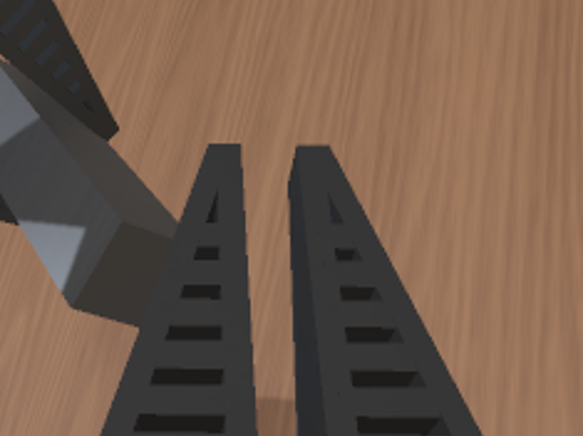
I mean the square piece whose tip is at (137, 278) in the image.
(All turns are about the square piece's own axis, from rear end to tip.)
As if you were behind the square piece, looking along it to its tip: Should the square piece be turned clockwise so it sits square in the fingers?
No
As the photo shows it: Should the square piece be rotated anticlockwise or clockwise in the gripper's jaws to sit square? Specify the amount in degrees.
Clockwise, 16°
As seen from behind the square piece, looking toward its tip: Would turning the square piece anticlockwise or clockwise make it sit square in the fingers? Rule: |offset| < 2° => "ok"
Anticlockwise
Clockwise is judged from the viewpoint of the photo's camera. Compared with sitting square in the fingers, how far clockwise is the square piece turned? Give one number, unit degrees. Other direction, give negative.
-16
